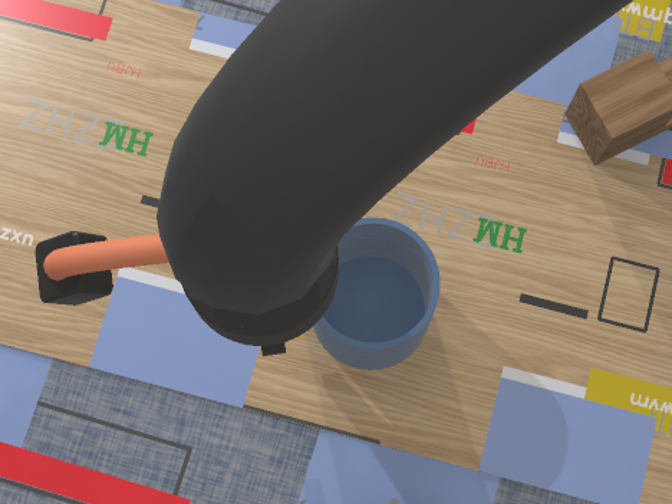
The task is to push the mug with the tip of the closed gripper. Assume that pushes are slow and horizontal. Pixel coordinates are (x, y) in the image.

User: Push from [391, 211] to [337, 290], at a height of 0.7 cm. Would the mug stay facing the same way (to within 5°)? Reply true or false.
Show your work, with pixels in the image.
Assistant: In the image, it goes mostly down.
The center of mass is at [363, 292]. Projected to the push's height, it's at [363, 302].
The push's line passes left of the center of mass.
Pushing down, left of the center of mass, turns it counterclockwise.
Answer: false
